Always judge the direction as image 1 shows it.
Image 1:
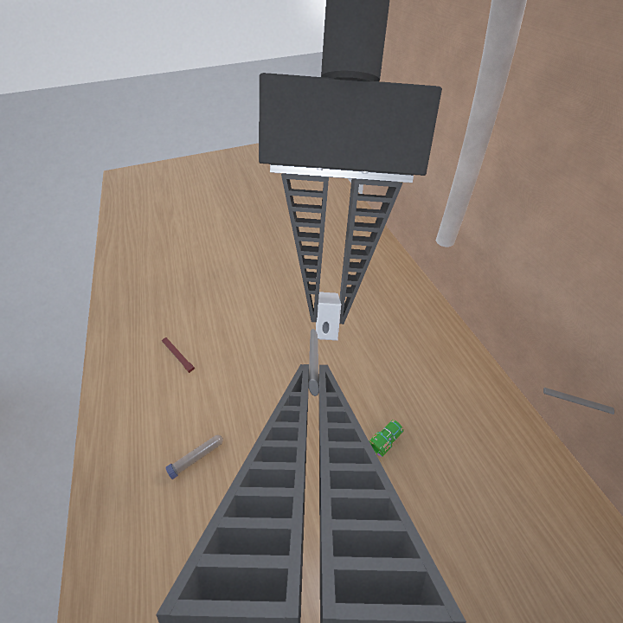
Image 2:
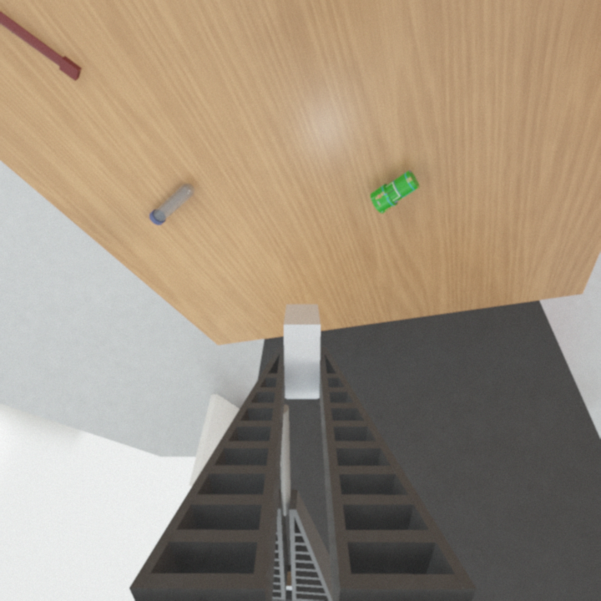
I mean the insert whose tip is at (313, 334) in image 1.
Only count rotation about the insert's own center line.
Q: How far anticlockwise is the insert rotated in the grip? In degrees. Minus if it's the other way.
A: 12
